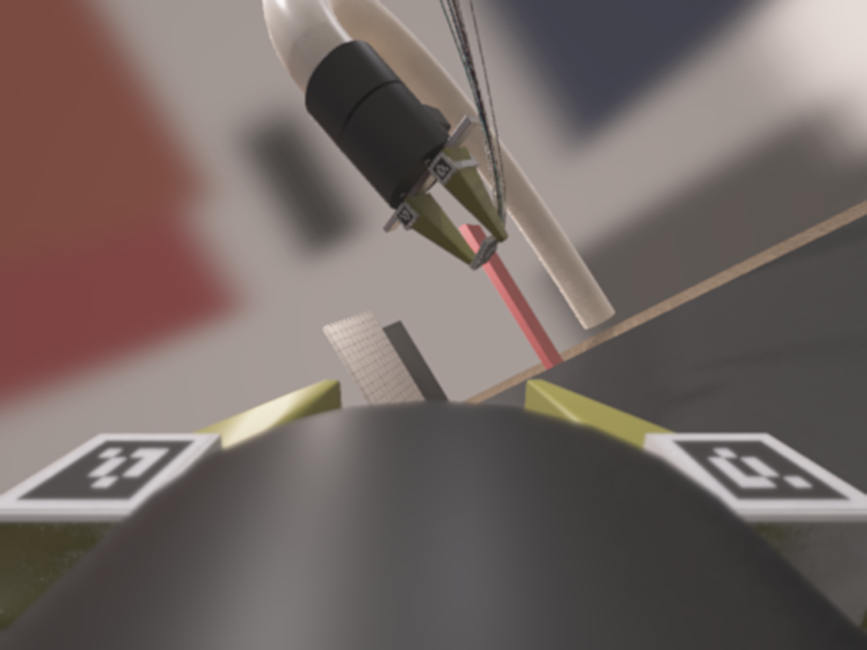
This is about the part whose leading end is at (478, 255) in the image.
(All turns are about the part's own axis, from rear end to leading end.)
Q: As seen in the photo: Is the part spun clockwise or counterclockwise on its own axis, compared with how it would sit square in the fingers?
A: counterclockwise

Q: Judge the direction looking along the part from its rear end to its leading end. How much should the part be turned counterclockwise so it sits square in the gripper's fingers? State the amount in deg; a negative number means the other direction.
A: 15.9

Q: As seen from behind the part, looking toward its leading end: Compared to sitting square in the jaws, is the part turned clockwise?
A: yes
